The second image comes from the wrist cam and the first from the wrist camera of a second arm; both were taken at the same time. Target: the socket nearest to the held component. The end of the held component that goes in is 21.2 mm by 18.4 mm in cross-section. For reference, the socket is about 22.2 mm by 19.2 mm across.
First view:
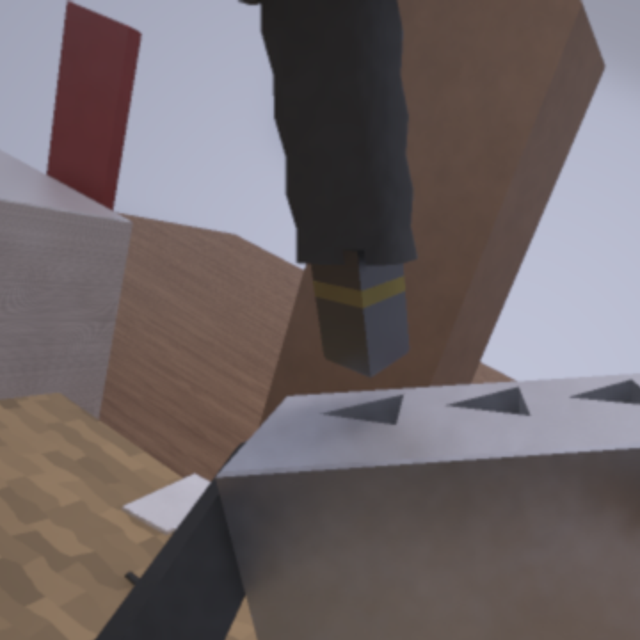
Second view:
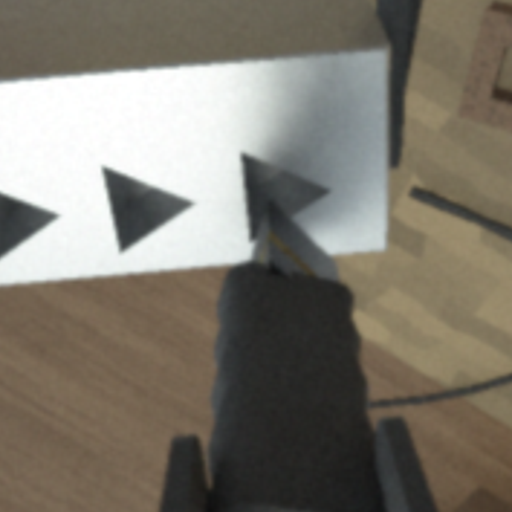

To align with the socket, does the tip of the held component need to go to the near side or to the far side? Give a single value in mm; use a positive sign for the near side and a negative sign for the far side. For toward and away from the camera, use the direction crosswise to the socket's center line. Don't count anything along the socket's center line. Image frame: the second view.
6.9
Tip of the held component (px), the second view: (282, 246)
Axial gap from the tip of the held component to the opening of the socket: 9.8 mm
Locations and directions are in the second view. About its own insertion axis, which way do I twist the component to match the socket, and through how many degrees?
Counterclockwise, through 20 degrees.
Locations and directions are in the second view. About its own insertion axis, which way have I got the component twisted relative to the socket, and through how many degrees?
Clockwise, through 20 degrees.
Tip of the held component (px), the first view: (368, 362)
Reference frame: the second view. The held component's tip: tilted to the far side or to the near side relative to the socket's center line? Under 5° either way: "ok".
ok
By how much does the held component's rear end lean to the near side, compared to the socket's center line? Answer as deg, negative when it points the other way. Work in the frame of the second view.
3
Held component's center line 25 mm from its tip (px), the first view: (357, 254)
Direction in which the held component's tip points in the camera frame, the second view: [-0.02, -0.62, 0.78]
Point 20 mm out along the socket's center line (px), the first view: (362, 325)
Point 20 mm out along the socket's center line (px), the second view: (278, 243)
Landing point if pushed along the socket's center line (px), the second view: (280, 224)
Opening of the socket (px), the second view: (274, 196)
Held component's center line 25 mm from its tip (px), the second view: (285, 309)
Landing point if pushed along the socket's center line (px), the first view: (373, 401)
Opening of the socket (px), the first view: (373, 410)
